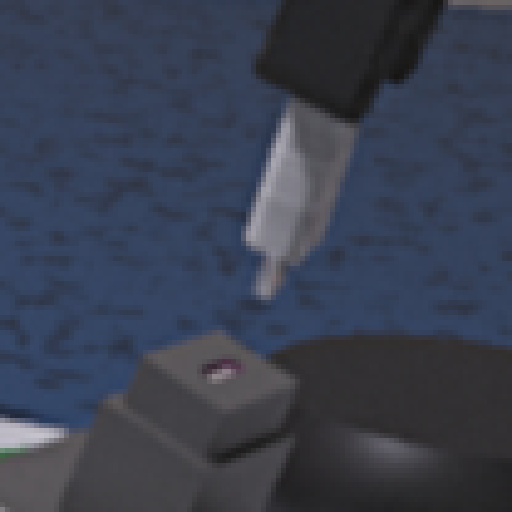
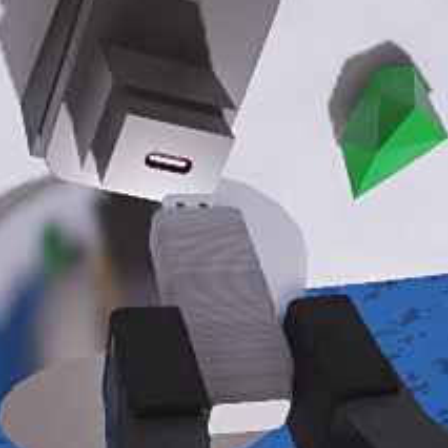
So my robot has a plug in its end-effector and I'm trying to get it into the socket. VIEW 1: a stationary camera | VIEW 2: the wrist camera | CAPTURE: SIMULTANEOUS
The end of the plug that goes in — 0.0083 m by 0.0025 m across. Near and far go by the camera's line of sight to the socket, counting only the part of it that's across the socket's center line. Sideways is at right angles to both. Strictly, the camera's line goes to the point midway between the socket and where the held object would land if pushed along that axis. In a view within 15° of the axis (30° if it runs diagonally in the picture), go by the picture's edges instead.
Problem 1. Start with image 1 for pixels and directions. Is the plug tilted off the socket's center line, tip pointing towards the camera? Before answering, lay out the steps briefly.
If it were straight, the plug would be seen about 68° from end-on
It's seen about 70° from end-on
Its tail end leans 70 - 68 = 2° away from the camera, so its tip points towards the camera
Answer: yes

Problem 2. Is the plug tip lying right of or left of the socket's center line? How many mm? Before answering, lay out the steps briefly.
Tip at [267, 288], socket at [221, 369]
Gap along the axis ≈ 14.0 mm
Pushed straight in, it lands at [230, 374]
Its miss has a component of 9.9 px right
Scale that way ≈ 7.22 px/mm
Offset = 9.9 / 7.22 = 1.4 mm
Answer: right, 1.4 mm

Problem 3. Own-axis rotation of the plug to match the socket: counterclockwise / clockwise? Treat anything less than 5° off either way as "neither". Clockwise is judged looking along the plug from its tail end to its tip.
clockwise

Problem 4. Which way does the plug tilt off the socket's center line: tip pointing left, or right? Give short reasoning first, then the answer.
Tip at [267, 288]
20 mm back along its center line: [311, 155]
If it were straight, that would be at [323, 161]
The difference has a component of 13.4 px left
At about 7.48 px/mm, that's 13.4 / 7.48 = 1.8 mm
Its tail end leans asin(1.8 / 20) = 5° that way, so its tip points right
Answer: right
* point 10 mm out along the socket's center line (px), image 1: [248, 308]
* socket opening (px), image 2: [168, 163]
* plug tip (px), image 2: [186, 198]
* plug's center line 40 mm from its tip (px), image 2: [240, 391]
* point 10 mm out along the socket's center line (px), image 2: [180, 193]
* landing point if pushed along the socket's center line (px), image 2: [170, 156]

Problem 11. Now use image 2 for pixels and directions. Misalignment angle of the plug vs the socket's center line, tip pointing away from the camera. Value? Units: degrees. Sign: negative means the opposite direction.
-4
